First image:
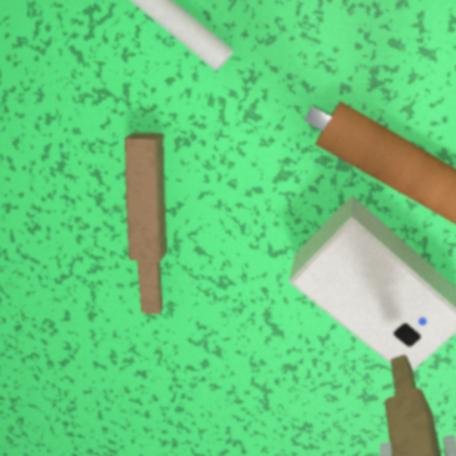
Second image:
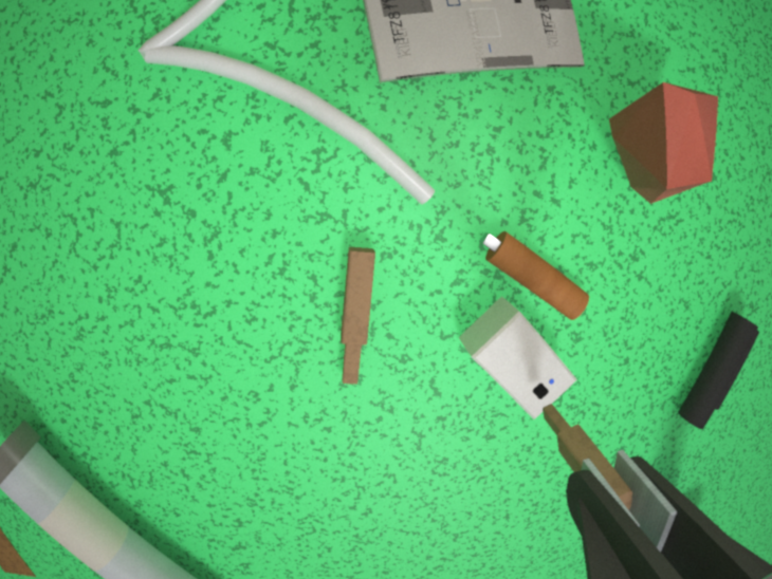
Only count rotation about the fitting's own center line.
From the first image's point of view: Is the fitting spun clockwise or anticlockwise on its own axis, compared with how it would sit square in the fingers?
anticlockwise
